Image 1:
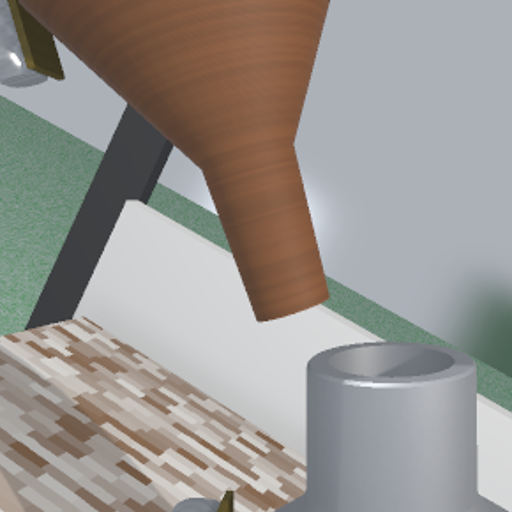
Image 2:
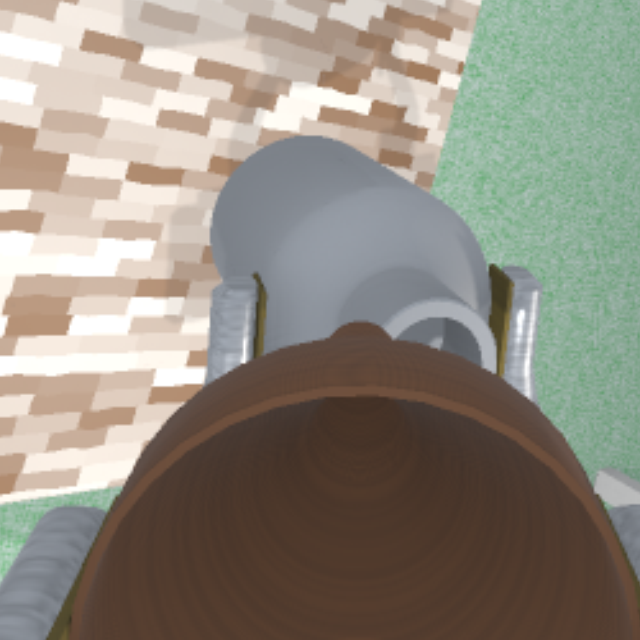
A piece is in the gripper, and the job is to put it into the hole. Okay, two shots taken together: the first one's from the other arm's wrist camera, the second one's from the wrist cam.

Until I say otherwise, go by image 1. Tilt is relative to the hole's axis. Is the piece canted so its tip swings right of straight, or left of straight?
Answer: Right
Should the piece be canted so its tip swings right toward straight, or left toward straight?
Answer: Left
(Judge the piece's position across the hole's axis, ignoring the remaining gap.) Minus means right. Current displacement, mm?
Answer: 13.6 mm
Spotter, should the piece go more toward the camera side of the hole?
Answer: Yes
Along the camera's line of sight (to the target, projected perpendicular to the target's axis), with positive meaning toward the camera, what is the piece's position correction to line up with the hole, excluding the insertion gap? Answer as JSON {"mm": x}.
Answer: {"mm": 6.4}
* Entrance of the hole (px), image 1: (391, 359)
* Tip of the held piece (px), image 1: (293, 308)
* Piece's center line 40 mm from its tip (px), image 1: (214, 42)
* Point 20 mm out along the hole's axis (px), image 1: (391, 210)
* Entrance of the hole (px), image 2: (432, 369)
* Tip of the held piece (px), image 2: (360, 357)
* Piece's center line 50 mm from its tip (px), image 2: (358, 581)
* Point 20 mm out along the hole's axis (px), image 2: (486, 428)
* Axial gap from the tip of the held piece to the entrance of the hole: 5.9 mm
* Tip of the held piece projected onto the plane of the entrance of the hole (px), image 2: (348, 342)
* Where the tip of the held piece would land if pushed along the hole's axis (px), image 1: (293, 350)
